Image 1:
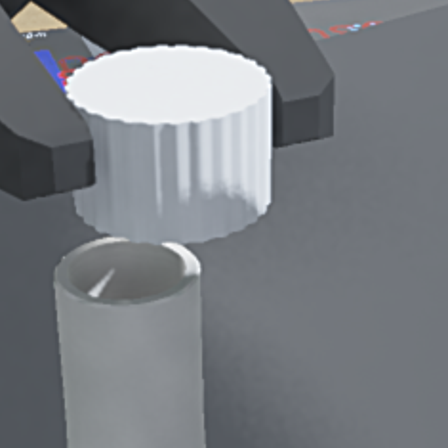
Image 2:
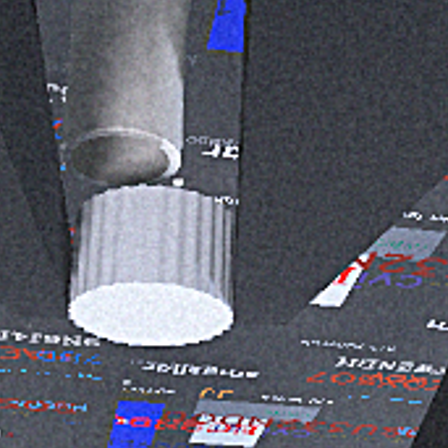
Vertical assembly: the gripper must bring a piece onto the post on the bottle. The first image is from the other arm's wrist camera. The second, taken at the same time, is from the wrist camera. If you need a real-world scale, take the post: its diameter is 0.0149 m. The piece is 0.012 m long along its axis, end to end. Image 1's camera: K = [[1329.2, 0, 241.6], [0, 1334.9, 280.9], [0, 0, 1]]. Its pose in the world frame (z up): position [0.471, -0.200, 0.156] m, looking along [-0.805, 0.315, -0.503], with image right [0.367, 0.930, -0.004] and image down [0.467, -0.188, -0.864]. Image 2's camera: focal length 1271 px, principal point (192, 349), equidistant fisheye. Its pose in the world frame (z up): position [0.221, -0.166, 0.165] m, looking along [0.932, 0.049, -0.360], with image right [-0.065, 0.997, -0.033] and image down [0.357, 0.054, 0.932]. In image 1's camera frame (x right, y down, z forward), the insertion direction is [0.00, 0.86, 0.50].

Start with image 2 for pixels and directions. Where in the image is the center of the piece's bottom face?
(155, 223)

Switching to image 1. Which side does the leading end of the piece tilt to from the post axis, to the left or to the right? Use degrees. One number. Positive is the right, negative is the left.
0

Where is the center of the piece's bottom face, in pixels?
(172, 197)

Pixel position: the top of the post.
(126, 268)

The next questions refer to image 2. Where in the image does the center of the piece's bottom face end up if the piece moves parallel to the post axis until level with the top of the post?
(158, 167)

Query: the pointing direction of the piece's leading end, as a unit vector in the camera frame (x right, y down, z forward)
[0.03, -0.93, 0.36]

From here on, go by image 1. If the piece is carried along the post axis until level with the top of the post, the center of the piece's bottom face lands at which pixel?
(174, 265)

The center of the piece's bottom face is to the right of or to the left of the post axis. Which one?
right

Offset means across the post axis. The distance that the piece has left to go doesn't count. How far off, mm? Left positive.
-4.9 mm

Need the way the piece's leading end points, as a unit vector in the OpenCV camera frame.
[0.01, 0.86, 0.50]

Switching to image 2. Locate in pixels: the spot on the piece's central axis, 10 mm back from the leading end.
(151, 299)

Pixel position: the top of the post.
(120, 160)

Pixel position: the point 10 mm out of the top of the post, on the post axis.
(115, 233)

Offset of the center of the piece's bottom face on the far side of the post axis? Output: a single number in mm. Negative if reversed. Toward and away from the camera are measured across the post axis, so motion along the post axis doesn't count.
1.2
